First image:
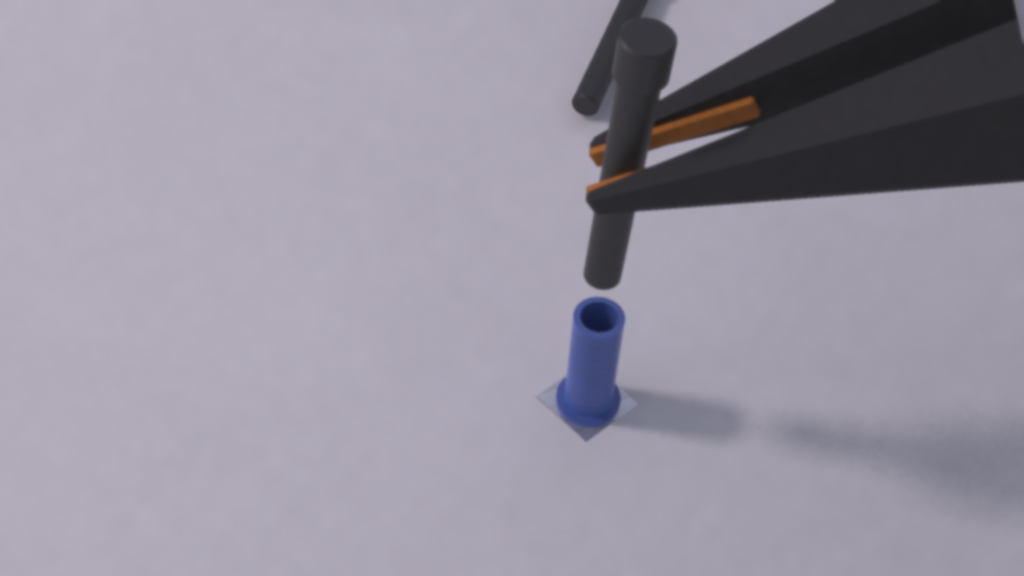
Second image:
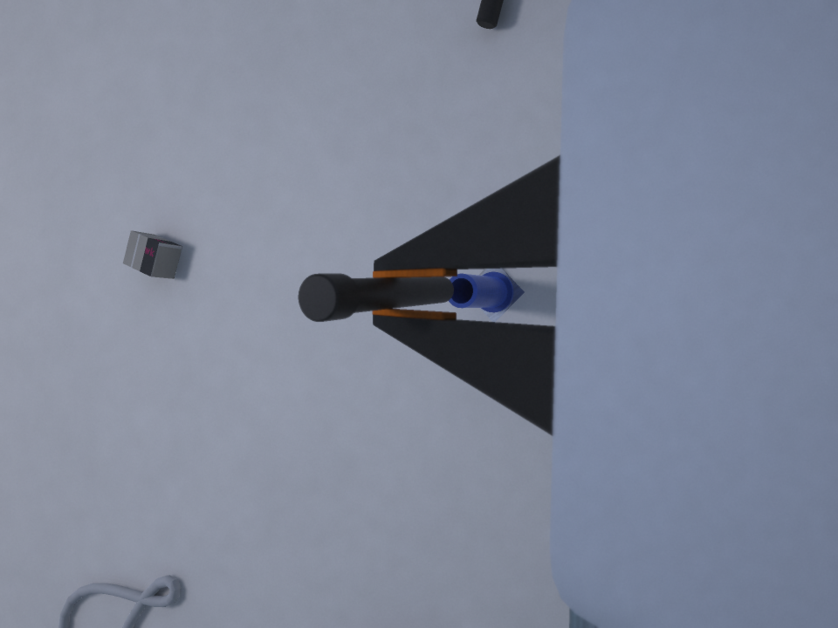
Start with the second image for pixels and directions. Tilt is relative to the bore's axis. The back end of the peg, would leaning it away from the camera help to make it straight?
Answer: Yes
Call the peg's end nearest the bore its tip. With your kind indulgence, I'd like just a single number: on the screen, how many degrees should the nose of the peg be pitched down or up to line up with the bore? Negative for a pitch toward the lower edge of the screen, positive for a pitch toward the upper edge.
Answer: -2°
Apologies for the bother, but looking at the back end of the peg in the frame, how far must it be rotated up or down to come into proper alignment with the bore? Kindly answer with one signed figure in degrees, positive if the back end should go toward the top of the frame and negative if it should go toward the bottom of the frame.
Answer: +2°
